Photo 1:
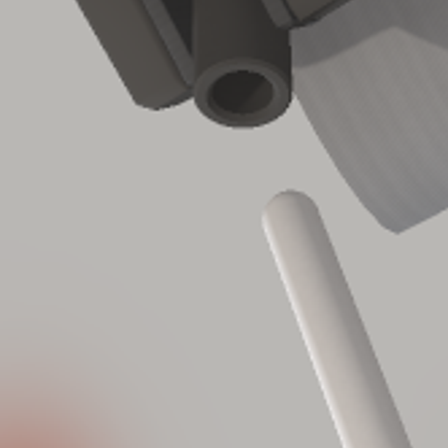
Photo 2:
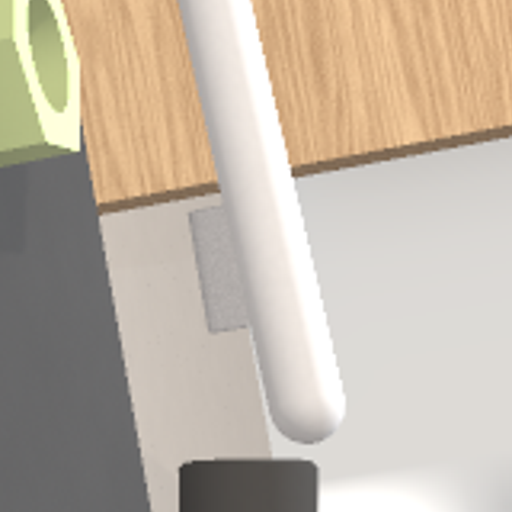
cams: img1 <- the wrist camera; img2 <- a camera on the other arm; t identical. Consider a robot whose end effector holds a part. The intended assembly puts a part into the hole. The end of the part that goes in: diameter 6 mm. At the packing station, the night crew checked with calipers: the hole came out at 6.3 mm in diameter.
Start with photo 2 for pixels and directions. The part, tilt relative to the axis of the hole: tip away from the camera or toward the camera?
toward
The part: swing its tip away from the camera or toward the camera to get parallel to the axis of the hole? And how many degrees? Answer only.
away, 8°
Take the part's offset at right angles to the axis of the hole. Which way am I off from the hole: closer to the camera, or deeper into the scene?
Deeper into the scene.
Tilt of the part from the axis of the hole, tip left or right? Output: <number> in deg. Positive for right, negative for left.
11
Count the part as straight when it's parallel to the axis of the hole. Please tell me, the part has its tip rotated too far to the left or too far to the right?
Too far to the right.
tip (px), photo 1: (283, 199)
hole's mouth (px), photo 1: (243, 96)
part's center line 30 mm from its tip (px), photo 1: (368, 422)
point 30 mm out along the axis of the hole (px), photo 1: (247, 333)
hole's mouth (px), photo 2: (247, 462)
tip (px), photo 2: (315, 441)
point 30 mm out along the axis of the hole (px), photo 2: (241, 57)
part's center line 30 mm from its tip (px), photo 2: (234, 90)
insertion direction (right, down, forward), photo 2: [0.01, 0.97, -0.25]
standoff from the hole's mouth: 2 mm
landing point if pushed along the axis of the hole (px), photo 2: (315, 471)
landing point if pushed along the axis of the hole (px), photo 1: (282, 183)
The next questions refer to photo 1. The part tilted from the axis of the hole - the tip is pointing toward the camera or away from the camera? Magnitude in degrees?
away, 1°
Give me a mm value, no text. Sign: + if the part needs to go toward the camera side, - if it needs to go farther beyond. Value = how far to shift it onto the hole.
13
